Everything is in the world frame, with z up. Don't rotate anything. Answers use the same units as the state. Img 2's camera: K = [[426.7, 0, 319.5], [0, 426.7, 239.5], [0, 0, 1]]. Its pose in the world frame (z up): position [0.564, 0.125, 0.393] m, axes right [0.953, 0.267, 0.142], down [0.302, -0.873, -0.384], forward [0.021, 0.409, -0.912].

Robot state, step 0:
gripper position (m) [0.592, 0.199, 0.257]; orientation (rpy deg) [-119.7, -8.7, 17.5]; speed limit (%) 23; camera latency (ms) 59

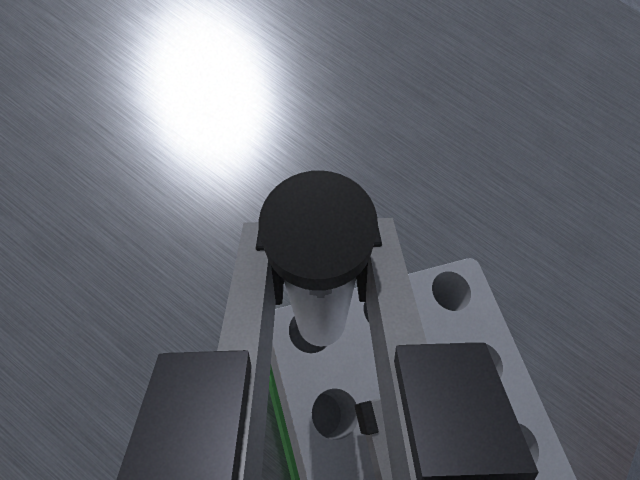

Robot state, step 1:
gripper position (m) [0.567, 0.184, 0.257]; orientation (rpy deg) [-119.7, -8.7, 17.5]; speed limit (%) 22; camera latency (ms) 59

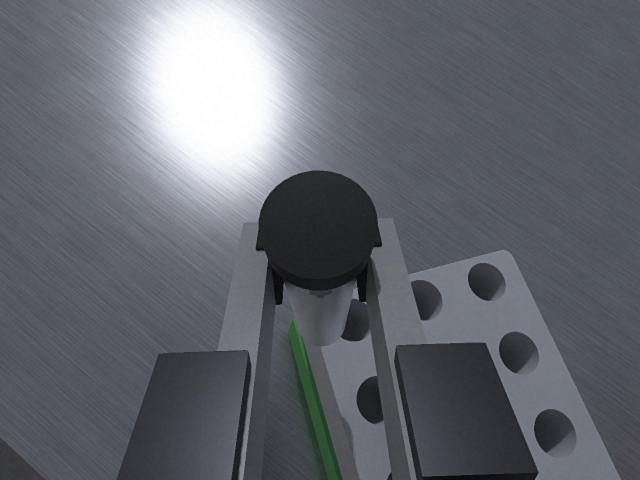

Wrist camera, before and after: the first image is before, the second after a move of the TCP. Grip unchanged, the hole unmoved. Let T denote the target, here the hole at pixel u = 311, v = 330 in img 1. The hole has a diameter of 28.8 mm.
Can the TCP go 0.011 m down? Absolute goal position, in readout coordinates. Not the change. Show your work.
Now at [0.567, 0.184, 0.257]
Move by [0.000, 0.000, -0.011]
x: 0.567 + 0.000 = 0.567
y: 0.184 + 0.000 = 0.184
z: 0.257 - 0.011 = 0.246
=> [0.567, 0.184, 0.246]

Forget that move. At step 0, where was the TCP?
[0.592, 0.199, 0.257]
